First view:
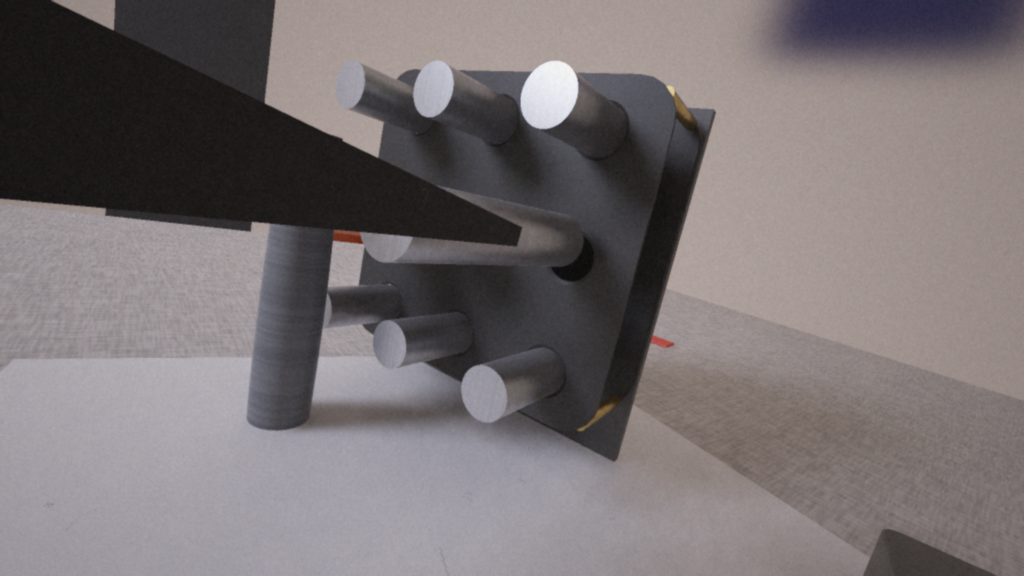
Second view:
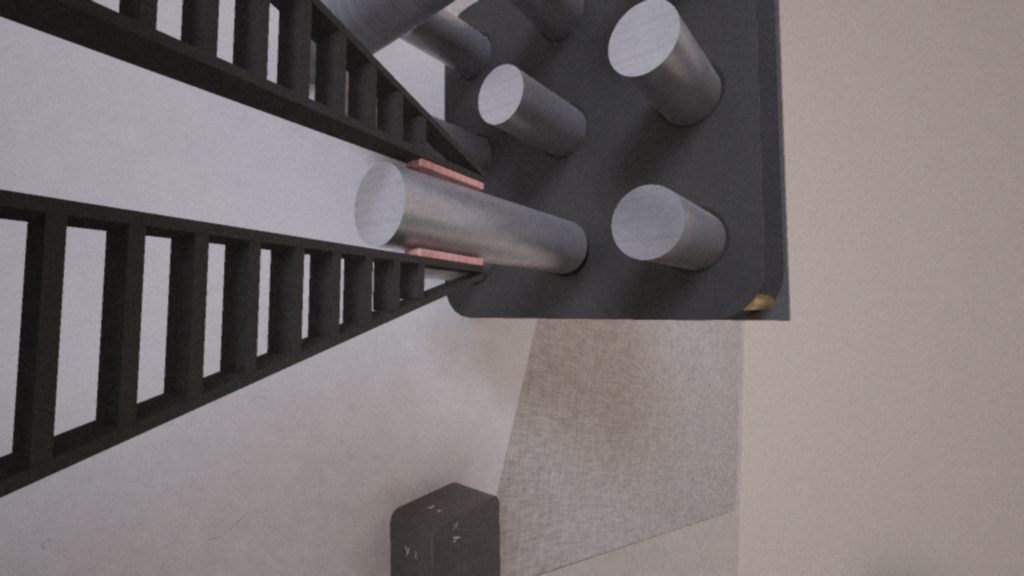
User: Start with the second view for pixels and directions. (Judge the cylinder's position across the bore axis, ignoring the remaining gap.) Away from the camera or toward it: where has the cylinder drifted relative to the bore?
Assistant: Toward it
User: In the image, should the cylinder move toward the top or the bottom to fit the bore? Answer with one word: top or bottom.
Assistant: bottom
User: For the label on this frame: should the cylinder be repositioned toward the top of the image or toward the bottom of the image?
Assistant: Bottom
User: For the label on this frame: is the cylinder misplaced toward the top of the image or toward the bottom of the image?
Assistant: Top
